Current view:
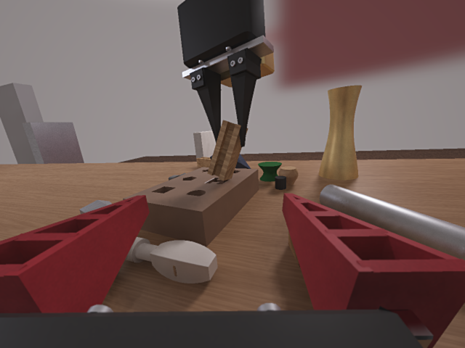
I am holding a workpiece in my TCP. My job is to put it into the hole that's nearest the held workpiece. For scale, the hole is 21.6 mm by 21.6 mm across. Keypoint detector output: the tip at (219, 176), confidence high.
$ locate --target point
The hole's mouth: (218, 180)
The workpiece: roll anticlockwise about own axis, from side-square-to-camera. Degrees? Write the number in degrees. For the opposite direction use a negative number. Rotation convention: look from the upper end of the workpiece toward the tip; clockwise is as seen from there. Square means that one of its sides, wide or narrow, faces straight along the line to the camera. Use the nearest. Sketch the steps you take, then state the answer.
Across its tip, its midline runs from (212, 172) to (227, 179)
Square to the camera, that would run from (210, 173) to (228, 178)
So it's rolled about 25° clockwise
Answer: -25

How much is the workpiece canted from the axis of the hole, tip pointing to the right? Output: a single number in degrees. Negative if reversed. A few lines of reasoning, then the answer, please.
Tip at (219, 176)
50 mm back along its center line: (233, 133)
If it were straight, that would be at (215, 131)
The difference has a component of 17.3 px to the right
At about 0.93 px/mm, that's 17.3 / 0.93 = 18.6 mm
Its upper end leans asin(18.6 / 50) = 22° that way, so its tip points to the left
Answer: -22

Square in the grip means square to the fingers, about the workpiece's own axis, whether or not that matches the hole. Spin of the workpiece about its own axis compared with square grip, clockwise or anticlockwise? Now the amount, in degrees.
Anticlockwise, 11°

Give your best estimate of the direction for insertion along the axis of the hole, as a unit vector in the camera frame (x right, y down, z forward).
[0.07, 0.96, 0.25]

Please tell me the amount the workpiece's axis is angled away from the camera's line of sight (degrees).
74°

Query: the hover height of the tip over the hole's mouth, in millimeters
6.4 mm

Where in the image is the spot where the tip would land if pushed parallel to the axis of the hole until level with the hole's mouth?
(220, 181)
